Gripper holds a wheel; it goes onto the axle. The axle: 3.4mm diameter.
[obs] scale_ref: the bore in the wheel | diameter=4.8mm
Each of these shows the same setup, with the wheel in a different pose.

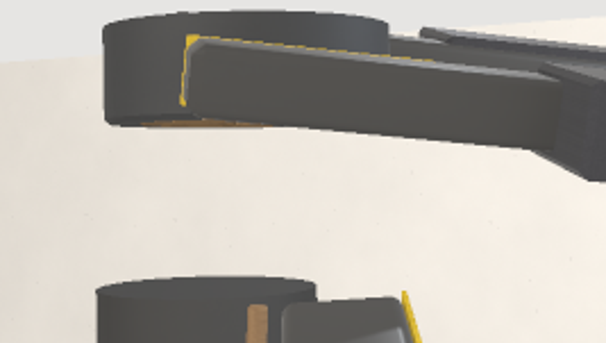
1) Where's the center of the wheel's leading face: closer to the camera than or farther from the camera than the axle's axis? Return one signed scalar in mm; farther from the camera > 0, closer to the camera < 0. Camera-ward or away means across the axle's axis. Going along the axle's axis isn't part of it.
1.7
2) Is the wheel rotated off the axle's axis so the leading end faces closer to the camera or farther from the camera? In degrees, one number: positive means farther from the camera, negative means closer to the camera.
-4
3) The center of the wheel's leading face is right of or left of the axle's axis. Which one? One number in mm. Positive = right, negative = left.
-2.9
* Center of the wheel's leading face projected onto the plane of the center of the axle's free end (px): (240, 302)
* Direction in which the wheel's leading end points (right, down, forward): [0.02, 1.00, 0.01]
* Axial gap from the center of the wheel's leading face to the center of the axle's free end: 29.6 mm

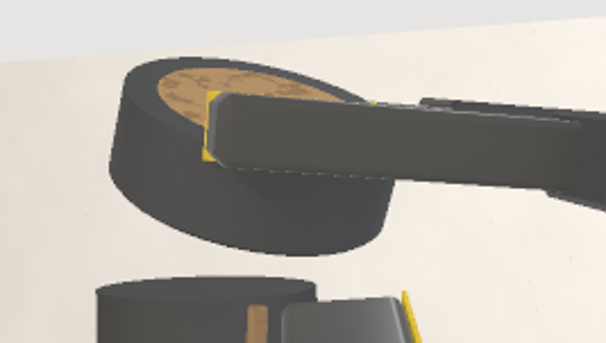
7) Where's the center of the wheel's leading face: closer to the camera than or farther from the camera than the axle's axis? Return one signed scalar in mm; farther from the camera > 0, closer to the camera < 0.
4.5
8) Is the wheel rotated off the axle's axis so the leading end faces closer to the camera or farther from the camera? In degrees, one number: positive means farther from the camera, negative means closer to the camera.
17
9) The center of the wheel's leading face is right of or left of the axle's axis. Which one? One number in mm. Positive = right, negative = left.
-2.5
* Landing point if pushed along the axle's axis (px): (243, 299)
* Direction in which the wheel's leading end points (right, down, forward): [-0.22, 0.91, 0.36]
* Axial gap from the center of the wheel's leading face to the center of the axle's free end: 17.9 mm
